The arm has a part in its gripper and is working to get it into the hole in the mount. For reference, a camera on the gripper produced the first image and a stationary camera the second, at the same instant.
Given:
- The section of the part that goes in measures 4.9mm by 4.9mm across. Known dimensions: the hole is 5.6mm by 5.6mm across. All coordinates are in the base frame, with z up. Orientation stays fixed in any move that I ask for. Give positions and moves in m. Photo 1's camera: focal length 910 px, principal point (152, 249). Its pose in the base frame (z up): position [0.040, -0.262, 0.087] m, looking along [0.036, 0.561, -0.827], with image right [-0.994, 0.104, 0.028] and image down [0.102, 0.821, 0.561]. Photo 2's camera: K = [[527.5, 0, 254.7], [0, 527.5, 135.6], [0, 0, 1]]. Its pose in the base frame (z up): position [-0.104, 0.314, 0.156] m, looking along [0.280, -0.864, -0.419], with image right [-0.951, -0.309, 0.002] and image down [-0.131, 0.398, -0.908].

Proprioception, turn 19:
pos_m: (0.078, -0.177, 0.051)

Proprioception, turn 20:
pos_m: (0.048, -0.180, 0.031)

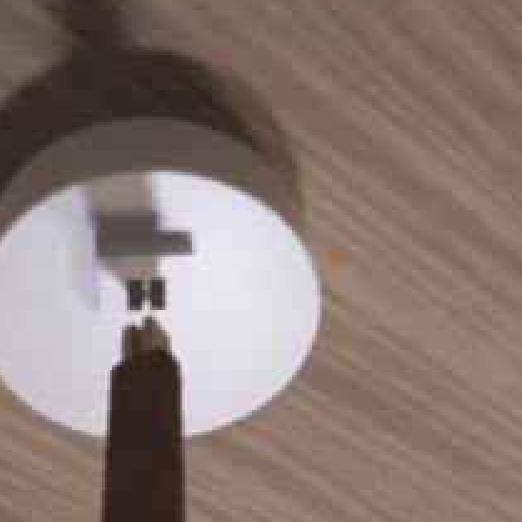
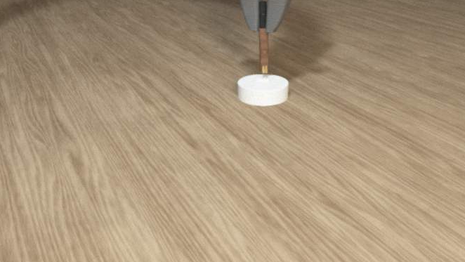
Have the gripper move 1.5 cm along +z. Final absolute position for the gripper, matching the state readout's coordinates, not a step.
(0.048, -0.180, 0.046)
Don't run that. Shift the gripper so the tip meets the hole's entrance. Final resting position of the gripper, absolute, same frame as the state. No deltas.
(0.048, -0.182, 0.026)
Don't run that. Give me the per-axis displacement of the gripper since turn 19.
(-0.030, -0.003, -0.020)
